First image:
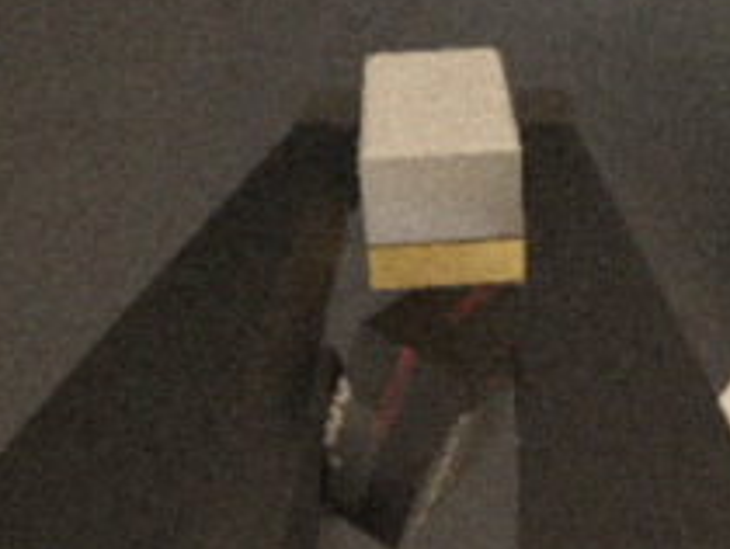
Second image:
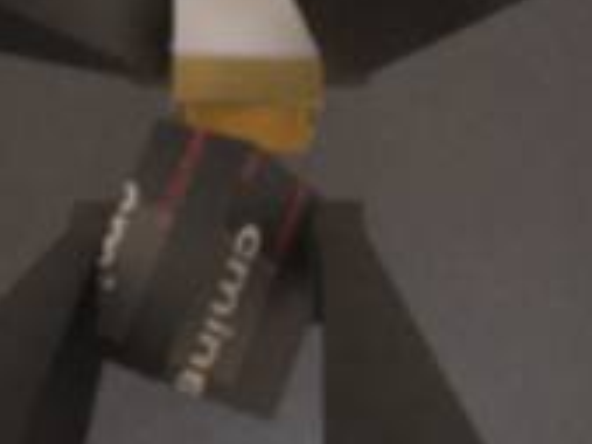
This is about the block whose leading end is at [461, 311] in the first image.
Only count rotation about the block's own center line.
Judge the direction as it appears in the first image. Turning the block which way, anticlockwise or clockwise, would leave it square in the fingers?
Anticlockwise

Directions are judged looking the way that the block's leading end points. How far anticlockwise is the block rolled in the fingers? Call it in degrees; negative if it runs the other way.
25.9

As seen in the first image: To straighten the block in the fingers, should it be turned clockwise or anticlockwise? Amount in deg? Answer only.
25.9° anticlockwise

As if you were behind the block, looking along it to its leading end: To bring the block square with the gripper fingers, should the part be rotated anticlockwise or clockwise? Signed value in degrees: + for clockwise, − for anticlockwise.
25.9
